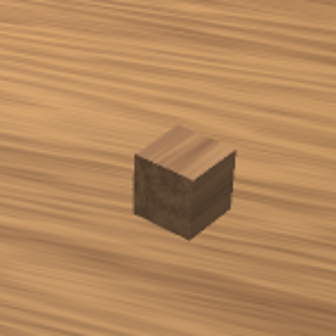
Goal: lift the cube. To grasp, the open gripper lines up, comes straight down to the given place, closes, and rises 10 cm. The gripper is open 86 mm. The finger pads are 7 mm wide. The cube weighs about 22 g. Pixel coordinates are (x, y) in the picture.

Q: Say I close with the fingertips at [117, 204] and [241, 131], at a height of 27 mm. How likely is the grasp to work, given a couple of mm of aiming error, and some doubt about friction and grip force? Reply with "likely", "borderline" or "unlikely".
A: likely
